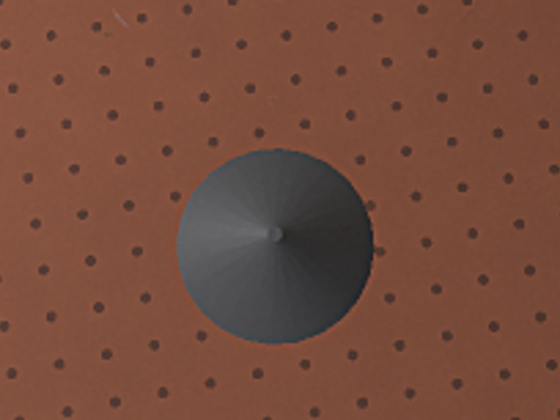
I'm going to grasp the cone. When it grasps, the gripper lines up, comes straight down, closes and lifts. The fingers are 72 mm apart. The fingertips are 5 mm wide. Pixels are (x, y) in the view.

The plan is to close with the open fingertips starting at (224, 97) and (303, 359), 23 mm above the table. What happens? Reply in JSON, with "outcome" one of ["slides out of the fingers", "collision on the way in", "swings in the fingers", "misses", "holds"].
{"outcome": "misses"}
